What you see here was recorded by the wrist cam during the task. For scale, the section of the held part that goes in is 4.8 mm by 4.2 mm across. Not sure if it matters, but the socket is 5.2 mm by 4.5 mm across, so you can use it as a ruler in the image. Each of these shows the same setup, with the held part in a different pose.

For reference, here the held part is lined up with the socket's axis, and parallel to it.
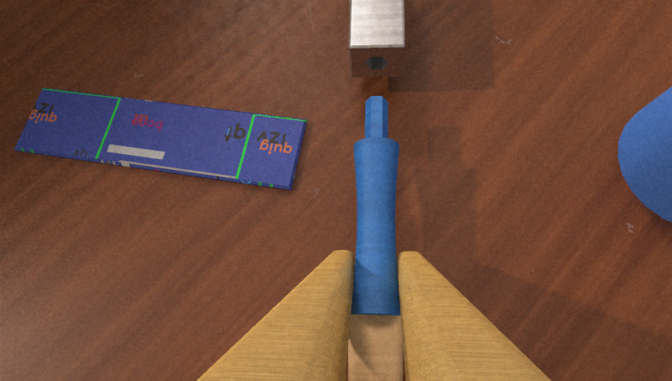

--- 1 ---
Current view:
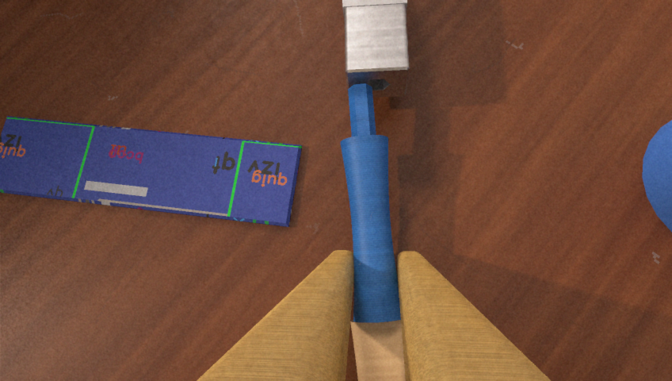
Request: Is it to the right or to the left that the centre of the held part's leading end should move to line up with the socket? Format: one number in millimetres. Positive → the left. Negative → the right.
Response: -3.4
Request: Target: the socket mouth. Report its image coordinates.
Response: [377, 84]

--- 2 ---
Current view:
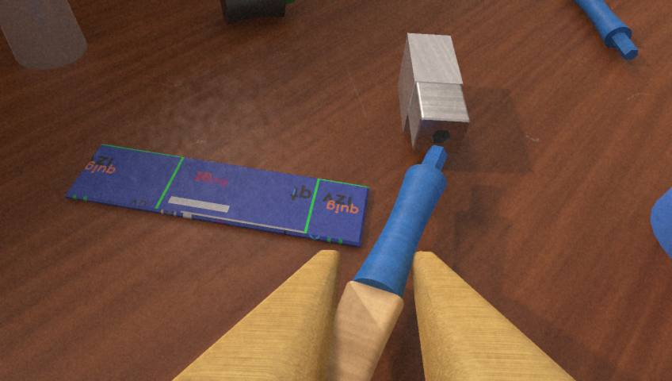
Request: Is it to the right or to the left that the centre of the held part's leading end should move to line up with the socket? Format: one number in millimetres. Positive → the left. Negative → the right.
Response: -1.4
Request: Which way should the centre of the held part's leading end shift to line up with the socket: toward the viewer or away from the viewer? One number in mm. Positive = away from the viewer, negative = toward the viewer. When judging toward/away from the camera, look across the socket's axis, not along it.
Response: 0.5
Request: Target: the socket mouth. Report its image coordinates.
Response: [440, 137]
